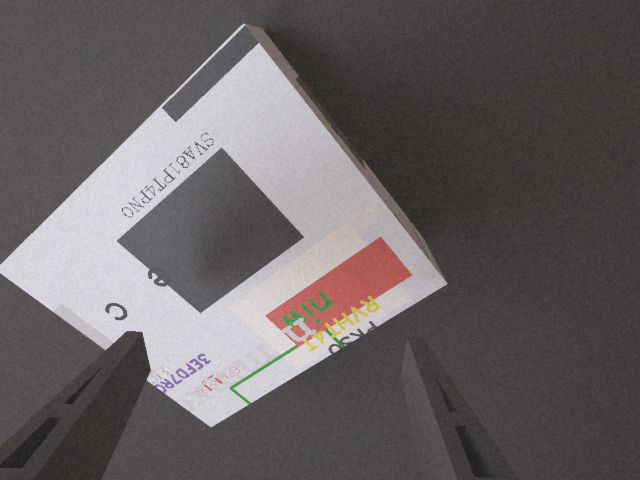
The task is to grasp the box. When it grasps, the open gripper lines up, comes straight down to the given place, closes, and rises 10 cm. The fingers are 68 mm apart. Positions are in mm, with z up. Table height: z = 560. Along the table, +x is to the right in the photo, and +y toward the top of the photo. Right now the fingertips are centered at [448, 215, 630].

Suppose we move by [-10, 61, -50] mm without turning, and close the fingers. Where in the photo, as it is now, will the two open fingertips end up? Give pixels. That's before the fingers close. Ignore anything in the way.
[140, 86] and [359, 92]

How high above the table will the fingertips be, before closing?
20 mm

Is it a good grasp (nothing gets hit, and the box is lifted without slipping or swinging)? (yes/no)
no

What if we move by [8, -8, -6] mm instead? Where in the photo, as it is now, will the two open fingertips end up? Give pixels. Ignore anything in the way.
[187, 357] and [424, 363]

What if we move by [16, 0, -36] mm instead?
[234, 278] and [429, 283]

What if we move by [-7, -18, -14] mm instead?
[153, 363] and [367, 368]

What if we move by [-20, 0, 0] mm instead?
[73, 350] and [329, 355]

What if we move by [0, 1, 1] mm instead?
[145, 349] and [404, 355]

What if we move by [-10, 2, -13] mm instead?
[129, 314] and [363, 319]

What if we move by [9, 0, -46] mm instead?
[220, 264] and [404, 268]
